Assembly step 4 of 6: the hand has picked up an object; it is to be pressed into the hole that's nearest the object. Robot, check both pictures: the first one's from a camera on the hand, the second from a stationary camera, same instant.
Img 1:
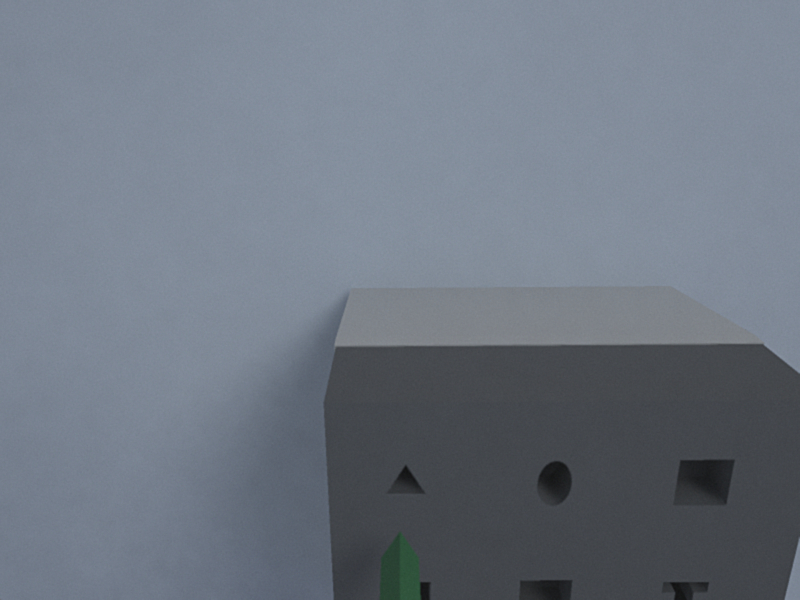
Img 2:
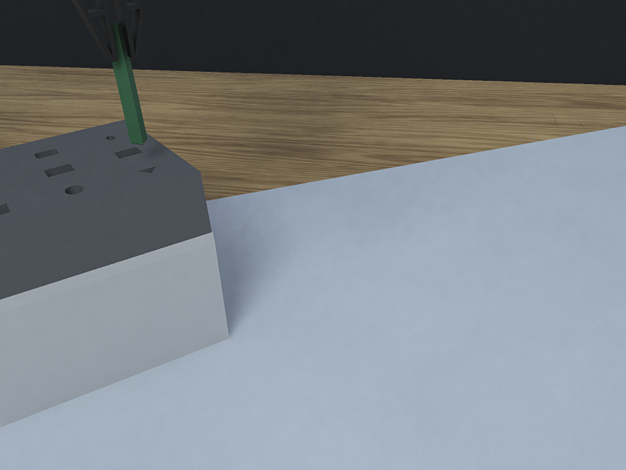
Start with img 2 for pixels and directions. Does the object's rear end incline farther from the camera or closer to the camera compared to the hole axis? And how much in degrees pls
0°
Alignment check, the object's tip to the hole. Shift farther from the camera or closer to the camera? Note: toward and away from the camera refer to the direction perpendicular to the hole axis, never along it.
Closer
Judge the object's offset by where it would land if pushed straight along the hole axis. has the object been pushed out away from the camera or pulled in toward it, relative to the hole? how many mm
pushed out away from the camera, 8 mm
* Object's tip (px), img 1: [400, 547]
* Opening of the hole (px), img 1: [405, 484]
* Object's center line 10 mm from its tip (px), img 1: [400, 585]
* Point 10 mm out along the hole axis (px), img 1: [406, 516]
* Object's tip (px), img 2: [140, 142]
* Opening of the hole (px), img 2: [148, 169]
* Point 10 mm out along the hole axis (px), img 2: [142, 146]
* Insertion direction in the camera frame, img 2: [0.11, 0.90, 0.43]
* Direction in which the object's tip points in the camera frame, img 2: [0.11, 0.90, 0.43]
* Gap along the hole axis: 9 mm
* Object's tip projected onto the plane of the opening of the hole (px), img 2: [145, 164]
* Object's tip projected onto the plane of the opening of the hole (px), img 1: [400, 515]
